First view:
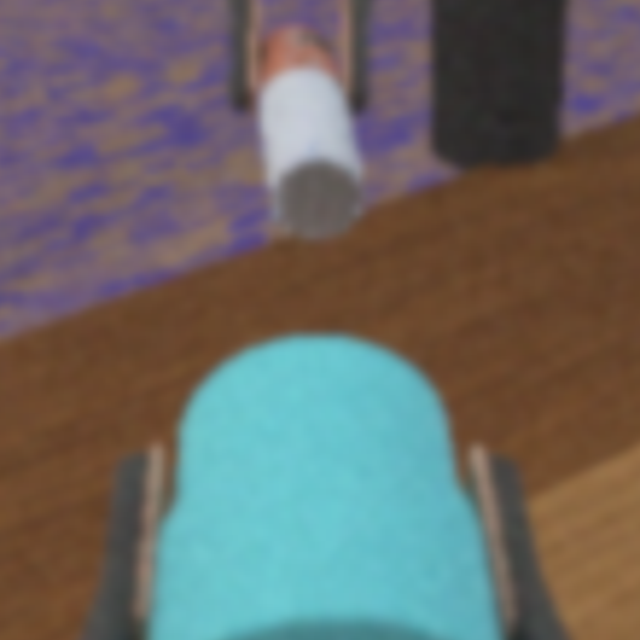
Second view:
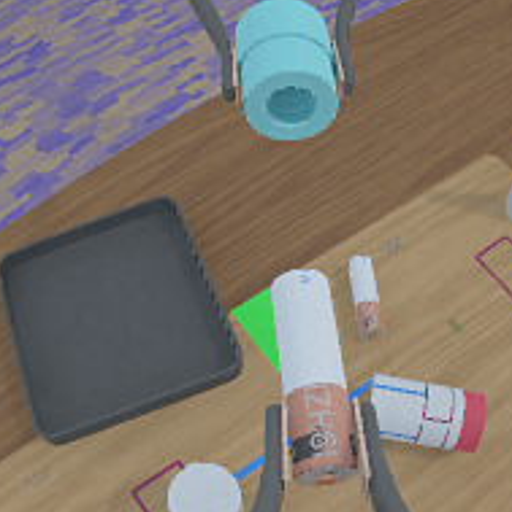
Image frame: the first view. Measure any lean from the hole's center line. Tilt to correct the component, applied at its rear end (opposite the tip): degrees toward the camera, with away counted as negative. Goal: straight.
-2°
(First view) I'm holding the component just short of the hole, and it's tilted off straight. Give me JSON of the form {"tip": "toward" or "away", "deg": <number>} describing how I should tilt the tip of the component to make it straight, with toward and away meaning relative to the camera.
{"tip": "toward", "deg": 2}
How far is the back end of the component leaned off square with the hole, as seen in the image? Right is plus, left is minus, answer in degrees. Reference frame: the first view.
-2°
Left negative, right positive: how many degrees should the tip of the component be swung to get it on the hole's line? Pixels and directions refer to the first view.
-2°
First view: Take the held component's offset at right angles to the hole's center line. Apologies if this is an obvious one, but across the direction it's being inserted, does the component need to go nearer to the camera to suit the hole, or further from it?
nearer
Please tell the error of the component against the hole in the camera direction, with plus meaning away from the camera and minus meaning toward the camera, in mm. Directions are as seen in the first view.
+4.4 mm
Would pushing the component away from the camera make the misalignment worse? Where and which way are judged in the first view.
Yes
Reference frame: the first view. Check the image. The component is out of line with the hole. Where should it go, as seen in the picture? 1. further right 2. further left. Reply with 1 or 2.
2
